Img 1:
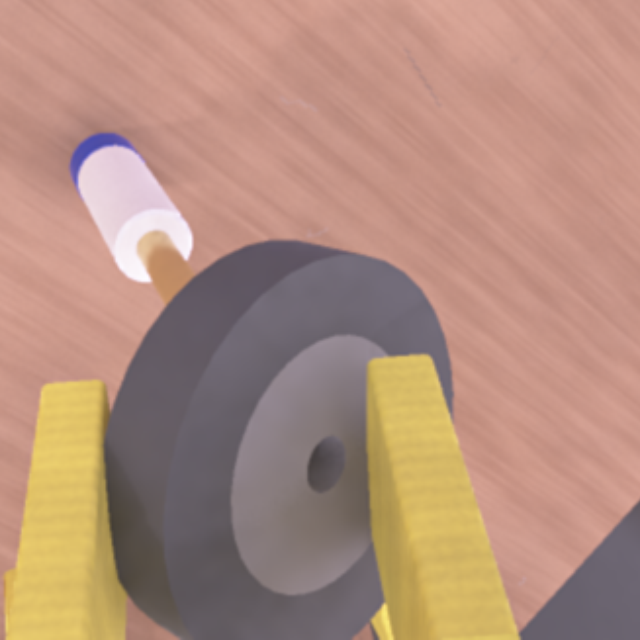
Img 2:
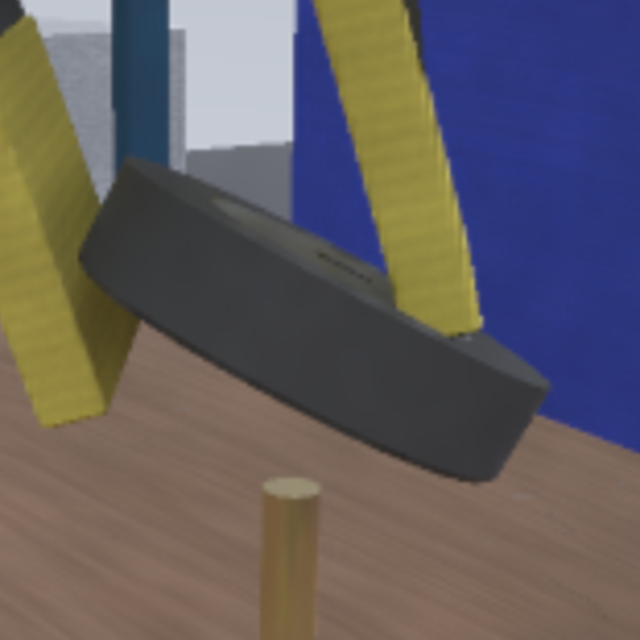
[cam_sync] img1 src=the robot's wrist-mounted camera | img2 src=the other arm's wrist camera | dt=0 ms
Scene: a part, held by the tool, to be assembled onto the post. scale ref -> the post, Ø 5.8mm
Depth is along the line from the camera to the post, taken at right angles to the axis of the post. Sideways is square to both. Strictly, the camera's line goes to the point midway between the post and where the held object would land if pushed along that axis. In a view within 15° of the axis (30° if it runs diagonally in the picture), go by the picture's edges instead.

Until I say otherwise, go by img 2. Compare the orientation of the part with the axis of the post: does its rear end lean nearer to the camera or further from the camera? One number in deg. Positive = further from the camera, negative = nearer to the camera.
6
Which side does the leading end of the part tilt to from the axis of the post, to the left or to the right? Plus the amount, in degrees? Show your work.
Leading end at (288, 363)
10 mm back along its center line: (338, 273)
If it were straight, that would be at (291, 262)
The difference has a component of 47.8 px to the right
At about 10.73 px/mm, that's 47.8 / 10.73 = 4.5 mm
Its rear end leans asin(4.5 / 10) = 27° that way, so its leading end points to the left
=> left, 27°
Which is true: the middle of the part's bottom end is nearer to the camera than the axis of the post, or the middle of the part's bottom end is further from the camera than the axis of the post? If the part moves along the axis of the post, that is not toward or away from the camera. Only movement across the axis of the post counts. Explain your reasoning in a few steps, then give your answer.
Img 2: leading end at (288, 363), post at (291, 487)
Img 1: leading end at (255, 434), post at (221, 356)
Let g be the gap along the axis, d the offset away from img 2's camera, and s the offset to the right in img 2
s ≈ -0.6 mm
In img 2 it looks 11.9 mm out along the axis: 0.94 g + 0.34 d = 11.9
In img 1 it looks 9.5 mm out along the axis: 0.58 g - 0.77 d + 0.25 s = 9.5
Solving: g = 13.5 mm, d = -2.4 mm
=> nearer
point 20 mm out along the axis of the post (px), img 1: (278, 450)
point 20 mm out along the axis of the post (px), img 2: (297, 292)
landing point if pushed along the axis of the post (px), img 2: (285, 495)
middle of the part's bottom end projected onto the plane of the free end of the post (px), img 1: (218, 373)
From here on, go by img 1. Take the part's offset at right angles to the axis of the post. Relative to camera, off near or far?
Far
